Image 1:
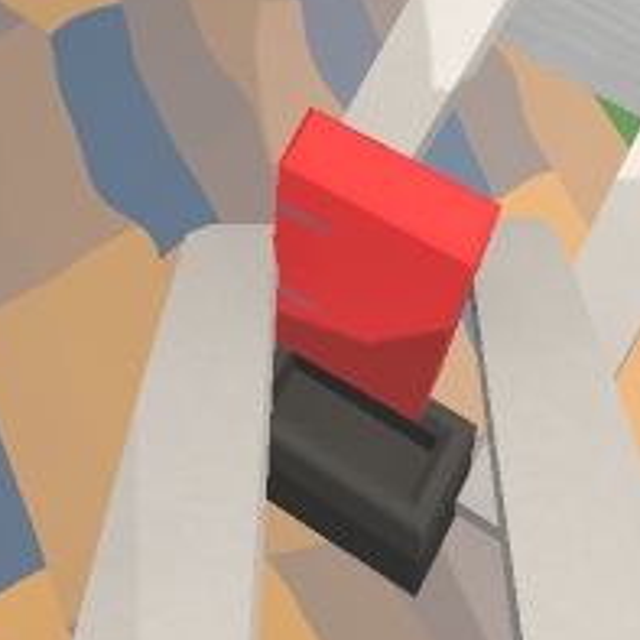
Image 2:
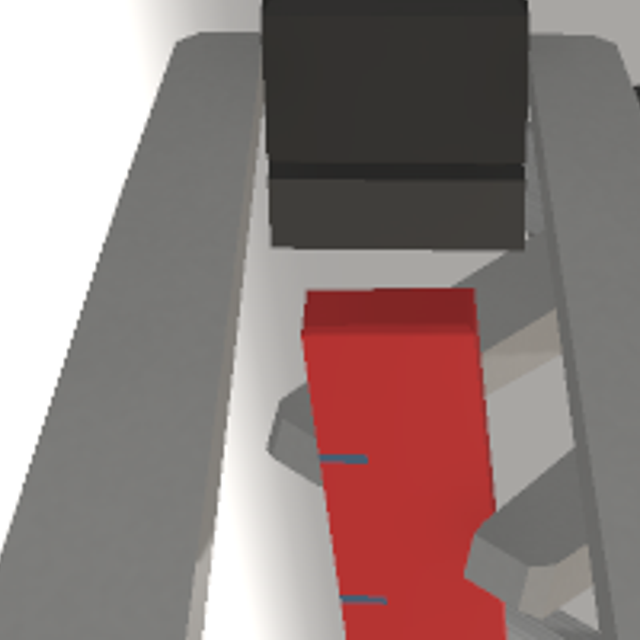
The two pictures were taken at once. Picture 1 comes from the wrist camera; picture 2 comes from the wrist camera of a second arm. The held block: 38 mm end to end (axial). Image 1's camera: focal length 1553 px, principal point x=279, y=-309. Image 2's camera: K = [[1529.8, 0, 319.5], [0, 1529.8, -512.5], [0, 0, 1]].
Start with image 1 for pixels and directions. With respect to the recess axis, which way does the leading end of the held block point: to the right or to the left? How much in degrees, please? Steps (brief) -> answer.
Leading end at x=353, y=355
30 mm back along its center line: x=380, y=227
If it were straight, that would be at x=350, y=205
The difference has a component of 29.4 px to the right
At about 14.41 px/mm, that's 29.4 / 14.41 = 2.0 mm
Its rear end leans asin(2.0 / 30) = 4° that way, so its leading end points to the left
So: Left, 4°

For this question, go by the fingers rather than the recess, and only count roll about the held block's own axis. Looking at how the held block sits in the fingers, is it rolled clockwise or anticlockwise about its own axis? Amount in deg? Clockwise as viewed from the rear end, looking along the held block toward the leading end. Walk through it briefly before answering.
Across its leading end, its midline runs from x=284, y=316 to x=423, y=395
Square in the fingers, that would run from x=275, y=355 to x=430, y=356
So it's rolled about 28° clockwise
So: Clockwise, 28°

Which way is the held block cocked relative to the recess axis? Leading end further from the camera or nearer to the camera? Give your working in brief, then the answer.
If it were straight, the held block would be seen about 19° from end-on
It's seen about 16° from end-on
Its rear end leans 19 - 16 = 3° nearer to the camera, so its leading end points further from the camera
So: Further

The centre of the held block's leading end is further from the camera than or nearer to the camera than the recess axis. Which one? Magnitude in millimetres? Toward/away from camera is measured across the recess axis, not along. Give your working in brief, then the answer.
Image 1: leading end at x=353, y=355, recess at x=349, y=415
Image 2: leading end at x=387, y=306, recess at x=396, y=204
Let g be the gap along the axis, d the offset away from image 1's camera, and s the offset to the right in image 1
s ≈ 0.4 mm
In image 1 it looks 4.6 mm out along the axis: 0.29 g + 0.96 d = 4.6
In image 2 it looks 7.6 mm out along the axis: 0.72 g + 0.59 d + 0.36 s = 7.6
Solving: g = 8.5 mm, d = 2.2 mm
So: Further, 2.2 mm
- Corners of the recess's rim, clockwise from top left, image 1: x=292, y=344, x=439, y=434, x=410, y=491, x=261, y=397
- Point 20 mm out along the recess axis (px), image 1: x=347, y=333
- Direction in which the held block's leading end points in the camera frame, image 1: [-0.03, 0.63, 0.78]
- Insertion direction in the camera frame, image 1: [0.04, 0.67, 0.74]
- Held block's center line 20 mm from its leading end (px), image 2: x=410, y=485
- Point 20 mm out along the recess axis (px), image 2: x=398, y=390
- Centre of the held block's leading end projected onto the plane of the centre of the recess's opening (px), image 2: x=386, y=224
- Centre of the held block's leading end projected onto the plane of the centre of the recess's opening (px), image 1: x=353, y=389

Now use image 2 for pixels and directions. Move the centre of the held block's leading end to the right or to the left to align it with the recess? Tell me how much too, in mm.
Right, 0.8 mm

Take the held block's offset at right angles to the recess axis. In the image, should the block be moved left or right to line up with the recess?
Right
